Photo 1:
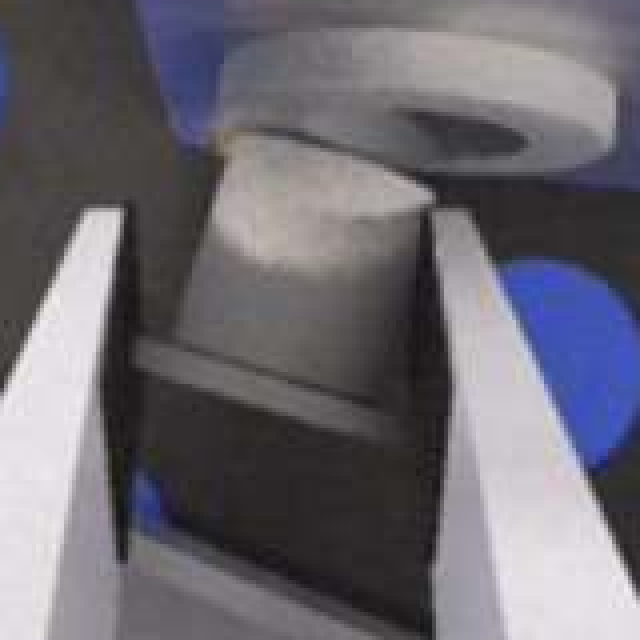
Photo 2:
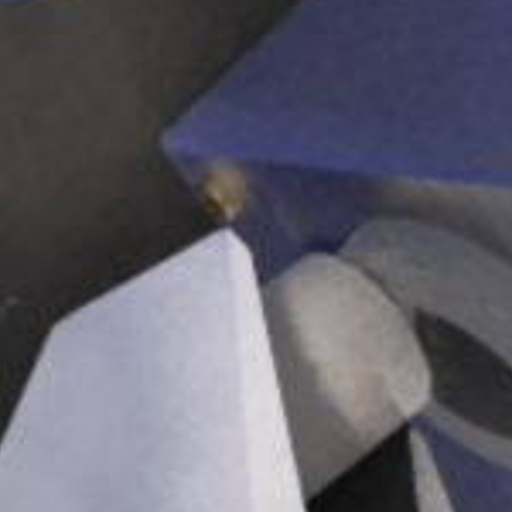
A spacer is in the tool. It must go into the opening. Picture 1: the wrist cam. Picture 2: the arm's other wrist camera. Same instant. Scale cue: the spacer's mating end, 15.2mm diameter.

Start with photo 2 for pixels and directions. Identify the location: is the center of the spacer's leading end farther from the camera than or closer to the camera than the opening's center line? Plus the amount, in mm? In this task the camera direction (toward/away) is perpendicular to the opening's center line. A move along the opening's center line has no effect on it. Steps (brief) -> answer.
Photo 2: leading end at (360, 333), opening at (459, 374)
Photo 1: leading end at (335, 169), opening at (414, 135)
Let g be the gap along the axis, d the offset away from photo 2's camera, and s the offset to the right in photo 2
s ≈ -8.0 mm
In photo 2 it looks 2.3 mm out along the axis: 0.93 g + 0.37 d + 0.02 s = 2.3
In photo 1 it looks -5.4 mm across the axis (right is positive): 0.56 d + 0.83 s = -5.4
Solving: g = 1.8 mm, d = 2.2 mm
Answer: Farther, 2.2 mm

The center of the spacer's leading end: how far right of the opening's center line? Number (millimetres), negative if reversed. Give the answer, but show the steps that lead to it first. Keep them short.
Leading end at (360, 333), opening at (459, 374)
Gap along the axis ≈ 1.7 mm
Pushed straight in, it lands at (373, 318)
Its miss has a component of 101.7 px left
Scale that way ≈ 12.67 px/mm
Offset = 101.7 / 12.67 = 8.0 mm
Answer: -8.0

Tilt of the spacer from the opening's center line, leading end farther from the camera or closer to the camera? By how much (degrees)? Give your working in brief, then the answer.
If it were straight, the spacer would be seen about 70° from end-on
It's seen about 65° from end-on
Its rear end leans 70 - 65 = 5° closer to the camera, so its leading end points farther from the camera
Answer: Farther, 5 degrees
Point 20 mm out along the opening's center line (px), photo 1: (387, 430)
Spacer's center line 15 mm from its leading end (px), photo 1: (272, 369)
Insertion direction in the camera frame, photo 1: [0.10, -0.99, 0.12]
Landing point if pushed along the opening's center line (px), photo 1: (338, 146)
